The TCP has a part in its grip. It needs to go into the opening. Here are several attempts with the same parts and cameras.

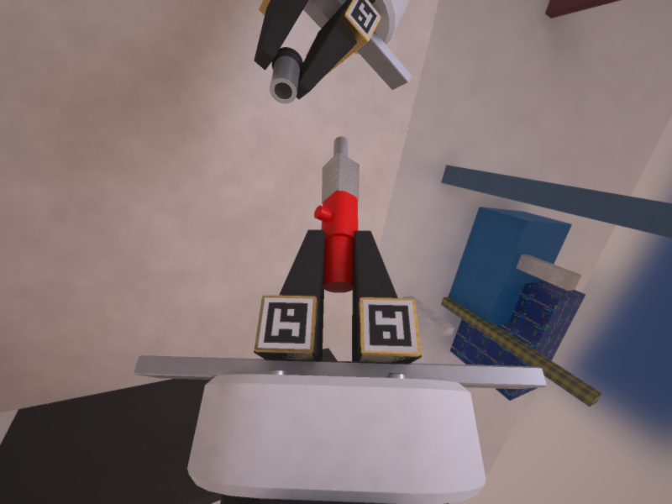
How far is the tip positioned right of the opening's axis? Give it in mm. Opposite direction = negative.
31.9
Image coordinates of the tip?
[341, 142]
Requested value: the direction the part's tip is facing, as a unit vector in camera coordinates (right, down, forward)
[0.03, -0.88, 0.47]

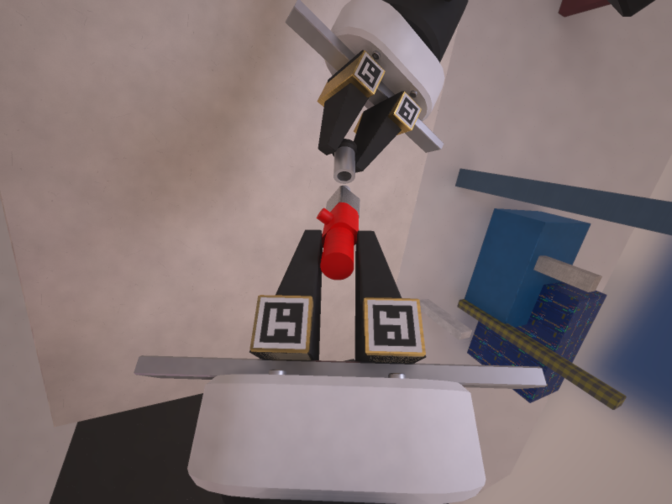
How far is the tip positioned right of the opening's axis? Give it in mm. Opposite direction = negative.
0.0
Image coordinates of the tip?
[344, 191]
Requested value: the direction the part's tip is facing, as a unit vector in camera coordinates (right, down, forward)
[0.07, -0.51, 0.86]

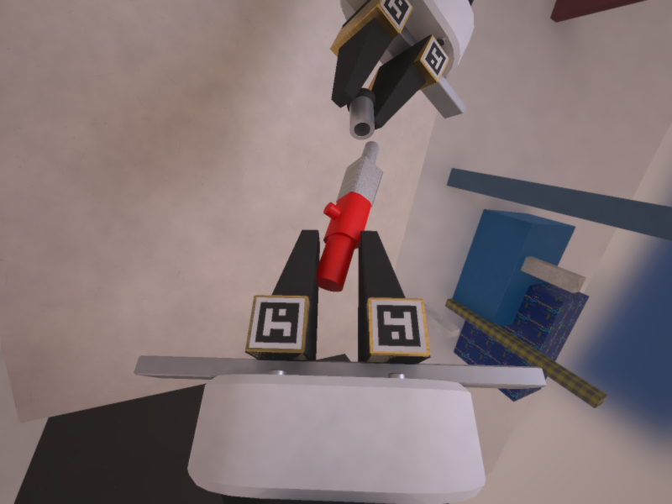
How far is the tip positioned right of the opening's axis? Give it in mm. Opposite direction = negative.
5.0
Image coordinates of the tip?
[372, 146]
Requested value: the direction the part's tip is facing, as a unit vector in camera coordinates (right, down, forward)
[0.28, -0.84, 0.47]

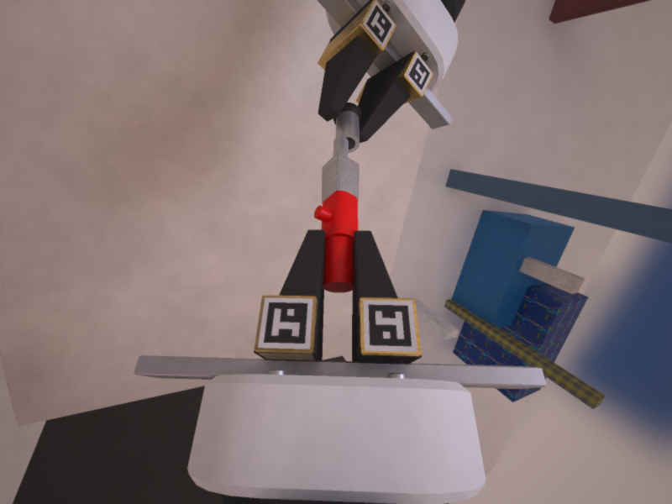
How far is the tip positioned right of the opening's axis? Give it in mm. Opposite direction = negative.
-3.5
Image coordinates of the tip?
[340, 141]
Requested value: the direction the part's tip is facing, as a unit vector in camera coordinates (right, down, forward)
[0.03, -0.88, 0.47]

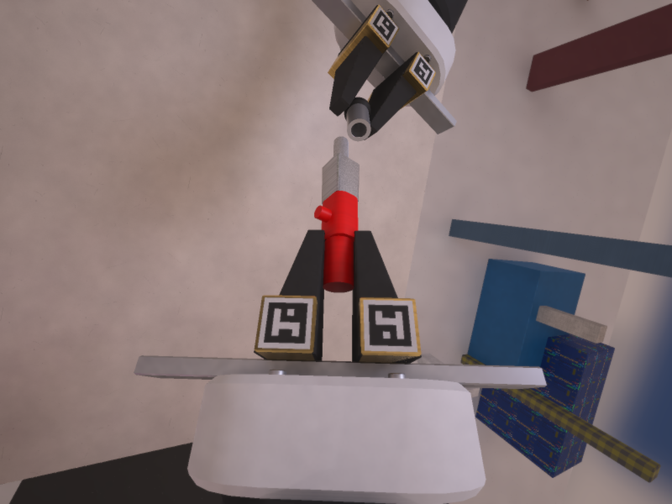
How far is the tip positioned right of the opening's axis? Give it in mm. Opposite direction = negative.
-10.0
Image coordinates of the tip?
[341, 142]
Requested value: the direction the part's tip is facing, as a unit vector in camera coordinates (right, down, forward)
[0.03, -0.88, 0.47]

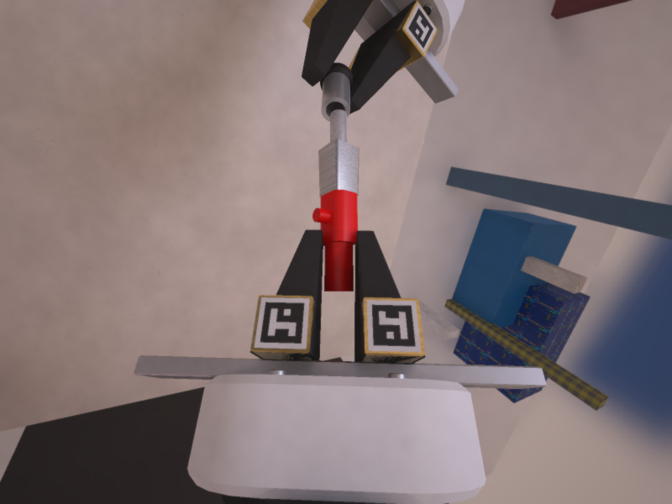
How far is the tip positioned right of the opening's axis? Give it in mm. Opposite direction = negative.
1.5
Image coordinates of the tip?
[338, 114]
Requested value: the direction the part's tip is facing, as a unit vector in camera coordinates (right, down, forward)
[0.00, -0.99, 0.15]

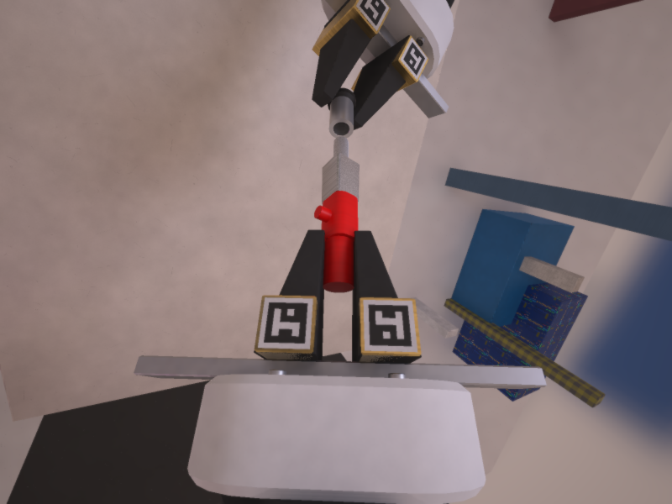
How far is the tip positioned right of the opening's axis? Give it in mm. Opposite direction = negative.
0.0
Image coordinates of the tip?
[341, 142]
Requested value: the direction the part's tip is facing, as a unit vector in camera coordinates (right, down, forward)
[0.03, -0.88, 0.47]

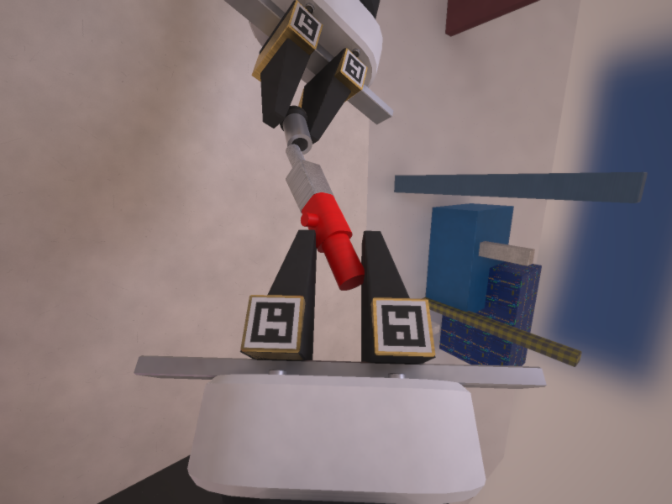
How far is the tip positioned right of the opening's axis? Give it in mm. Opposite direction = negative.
-4.5
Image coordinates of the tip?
[292, 150]
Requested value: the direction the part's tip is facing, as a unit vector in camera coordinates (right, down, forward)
[-0.36, -0.81, 0.47]
